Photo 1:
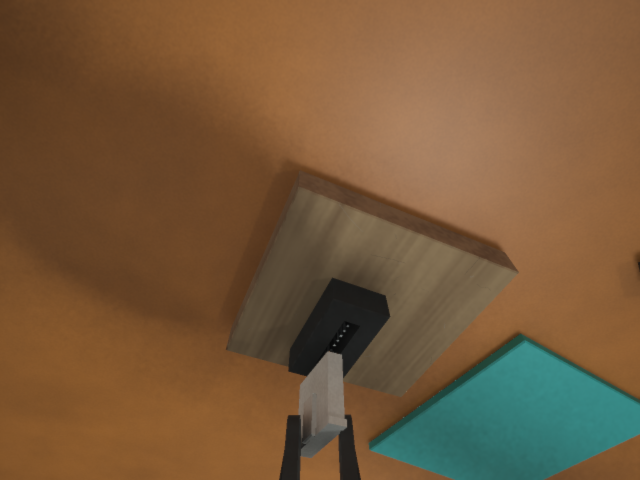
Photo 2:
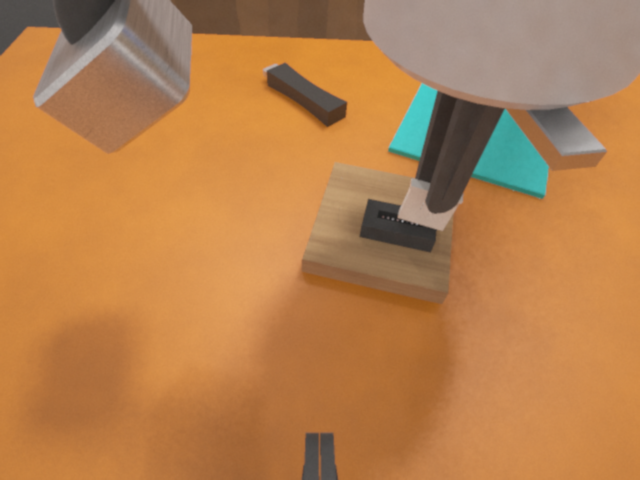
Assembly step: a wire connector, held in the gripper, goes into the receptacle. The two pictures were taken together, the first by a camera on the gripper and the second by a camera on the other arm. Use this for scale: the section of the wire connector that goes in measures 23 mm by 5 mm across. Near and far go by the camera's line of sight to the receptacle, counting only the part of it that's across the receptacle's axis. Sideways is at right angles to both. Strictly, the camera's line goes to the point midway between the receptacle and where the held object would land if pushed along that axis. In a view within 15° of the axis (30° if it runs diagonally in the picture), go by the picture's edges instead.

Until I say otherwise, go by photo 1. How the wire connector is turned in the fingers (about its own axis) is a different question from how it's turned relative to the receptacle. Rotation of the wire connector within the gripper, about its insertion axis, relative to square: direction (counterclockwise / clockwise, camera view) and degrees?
clockwise, 24°

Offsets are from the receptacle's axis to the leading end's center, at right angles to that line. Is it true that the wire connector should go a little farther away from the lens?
No

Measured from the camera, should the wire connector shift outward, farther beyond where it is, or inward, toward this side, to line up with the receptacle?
Inward

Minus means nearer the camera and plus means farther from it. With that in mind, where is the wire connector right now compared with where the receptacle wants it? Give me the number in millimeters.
+8 mm

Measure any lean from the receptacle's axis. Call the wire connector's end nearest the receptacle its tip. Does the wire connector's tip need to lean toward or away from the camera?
It needs to lean away from the camera.

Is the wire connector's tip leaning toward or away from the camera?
It's leaning toward the camera.

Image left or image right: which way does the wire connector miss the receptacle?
Image left
